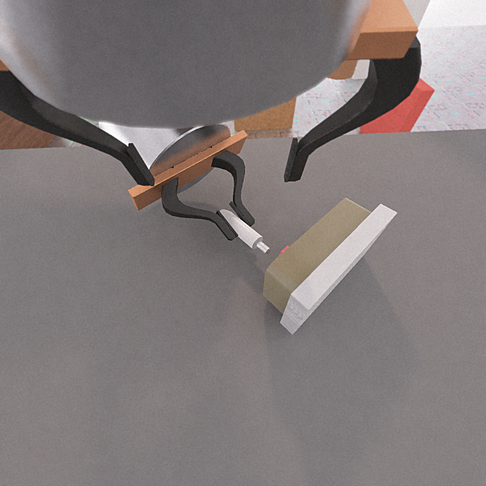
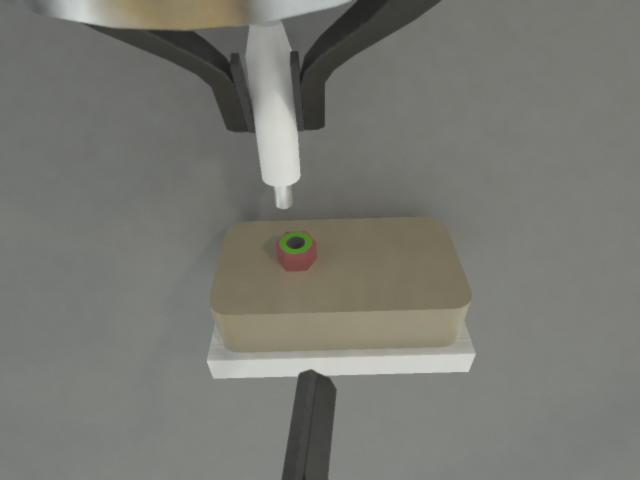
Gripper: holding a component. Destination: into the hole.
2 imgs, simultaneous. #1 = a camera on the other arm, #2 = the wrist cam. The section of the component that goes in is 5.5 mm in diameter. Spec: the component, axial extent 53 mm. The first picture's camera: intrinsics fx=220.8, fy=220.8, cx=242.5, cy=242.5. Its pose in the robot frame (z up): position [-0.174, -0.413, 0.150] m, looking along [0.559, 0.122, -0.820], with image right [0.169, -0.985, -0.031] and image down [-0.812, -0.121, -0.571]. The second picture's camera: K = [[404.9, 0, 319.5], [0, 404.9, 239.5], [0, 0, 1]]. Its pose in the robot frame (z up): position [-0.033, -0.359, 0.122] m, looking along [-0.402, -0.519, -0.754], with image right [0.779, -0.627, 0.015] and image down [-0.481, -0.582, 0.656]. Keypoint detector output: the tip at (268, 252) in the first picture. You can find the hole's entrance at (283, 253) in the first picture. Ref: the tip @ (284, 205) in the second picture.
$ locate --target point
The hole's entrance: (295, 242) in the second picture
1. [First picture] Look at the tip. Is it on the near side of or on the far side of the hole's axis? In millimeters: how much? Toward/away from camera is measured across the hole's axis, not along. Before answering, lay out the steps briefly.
The first picture: tip at (268, 252), hole at (283, 253)
The second picture: tip at (284, 205), hole at (295, 242)
Let g be the gap along the axis, d the offset away from the first picture's camera, and s the offset downward in the first picture
s ≈ 5.9 mm
In the first picture it looks 8.4 mm out along the axis: 0.96 g - 0.28 d + 0.01 s = 8.4
In the second picture it looks 12.0 mm out along the axis: 0.75 g + 0.55 d + 0.36 s = 12.0
Solving: g = 10.0 mm, d = 4.4 mm
Answer: far side, 4.4 mm
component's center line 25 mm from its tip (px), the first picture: (244, 232)
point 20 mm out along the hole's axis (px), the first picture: (261, 235)
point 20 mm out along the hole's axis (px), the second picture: (291, 191)
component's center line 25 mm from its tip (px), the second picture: (276, 132)
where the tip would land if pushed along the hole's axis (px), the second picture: (286, 229)
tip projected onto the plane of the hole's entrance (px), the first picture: (279, 260)
